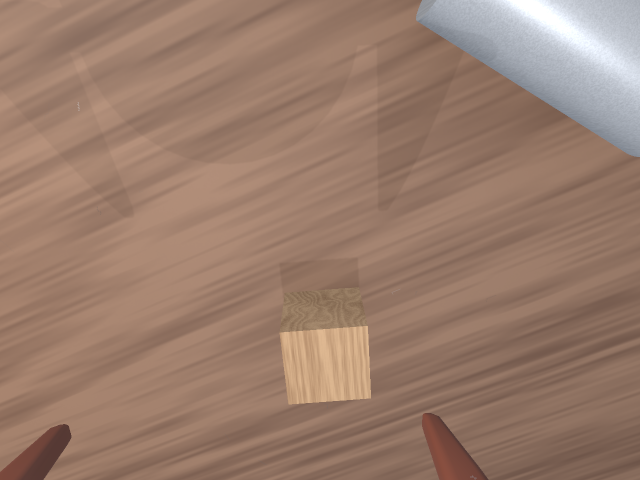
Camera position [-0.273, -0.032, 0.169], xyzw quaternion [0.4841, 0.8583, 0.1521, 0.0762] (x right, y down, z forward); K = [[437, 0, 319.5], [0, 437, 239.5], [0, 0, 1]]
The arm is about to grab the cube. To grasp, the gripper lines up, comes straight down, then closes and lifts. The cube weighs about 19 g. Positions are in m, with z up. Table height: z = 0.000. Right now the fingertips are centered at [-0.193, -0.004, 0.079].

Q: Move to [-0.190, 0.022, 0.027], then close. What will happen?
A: It's held firmly, and lifts cleanly.
